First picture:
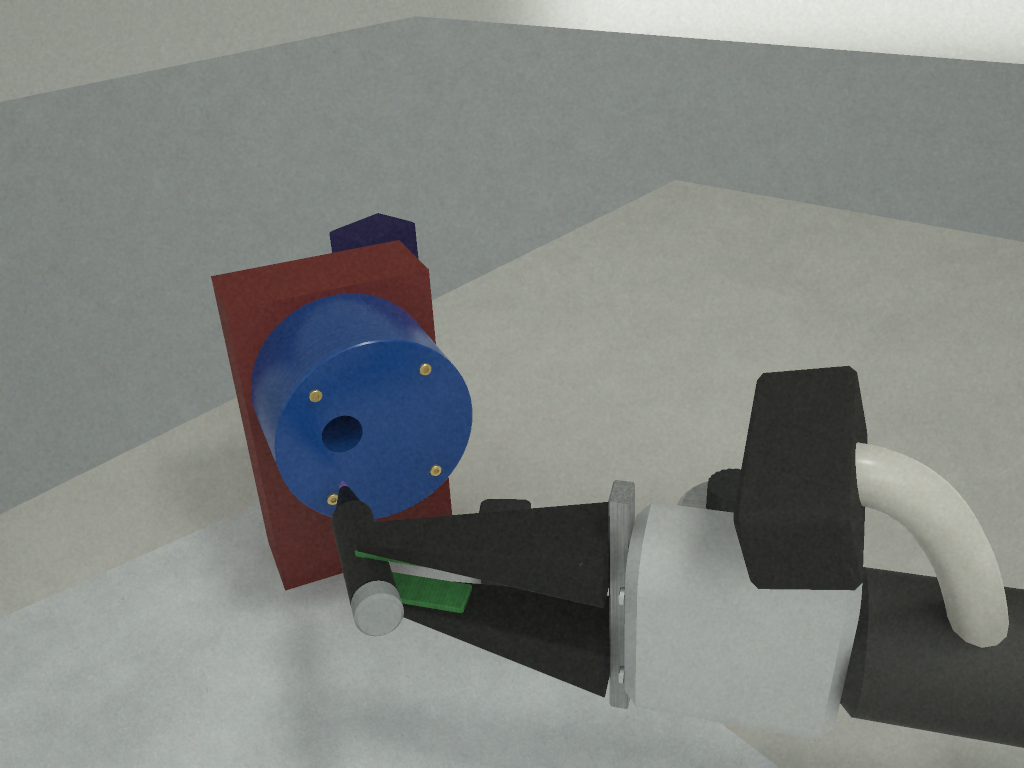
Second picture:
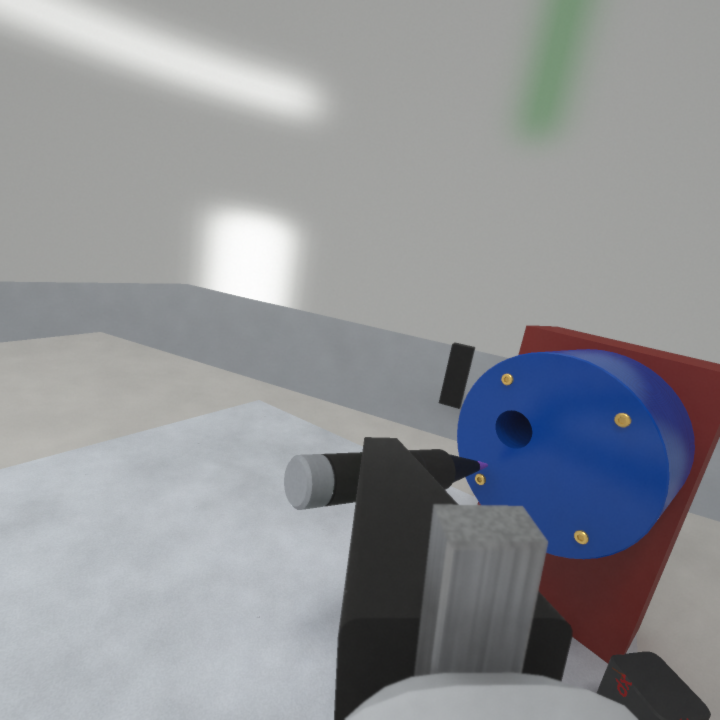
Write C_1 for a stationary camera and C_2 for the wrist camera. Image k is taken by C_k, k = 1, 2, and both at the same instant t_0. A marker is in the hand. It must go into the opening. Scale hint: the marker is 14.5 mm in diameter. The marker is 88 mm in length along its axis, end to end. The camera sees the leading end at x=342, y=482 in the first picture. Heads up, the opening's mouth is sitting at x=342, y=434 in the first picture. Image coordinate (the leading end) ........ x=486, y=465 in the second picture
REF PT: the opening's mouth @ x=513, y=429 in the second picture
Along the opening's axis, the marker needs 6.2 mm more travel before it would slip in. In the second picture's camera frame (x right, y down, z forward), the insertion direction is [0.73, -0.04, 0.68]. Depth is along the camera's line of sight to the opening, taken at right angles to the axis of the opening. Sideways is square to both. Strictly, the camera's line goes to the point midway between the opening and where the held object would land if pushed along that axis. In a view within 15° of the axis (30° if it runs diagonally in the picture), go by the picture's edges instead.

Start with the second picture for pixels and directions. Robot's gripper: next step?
Tilt the marker's tail end 10° toward the bottom of the picture, pivoting on its leading end. Move the marker 9.1 mm toward the top of the picture and 14.4 mm toward the viewer. Then slide it straight in.
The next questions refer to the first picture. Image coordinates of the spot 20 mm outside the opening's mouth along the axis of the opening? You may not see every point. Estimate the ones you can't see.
x=357, y=460
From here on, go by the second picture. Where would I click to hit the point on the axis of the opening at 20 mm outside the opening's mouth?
x=487, y=438
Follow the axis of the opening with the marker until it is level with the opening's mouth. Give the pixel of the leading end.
x=494, y=461
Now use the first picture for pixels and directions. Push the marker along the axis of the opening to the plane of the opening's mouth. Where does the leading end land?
x=337, y=474
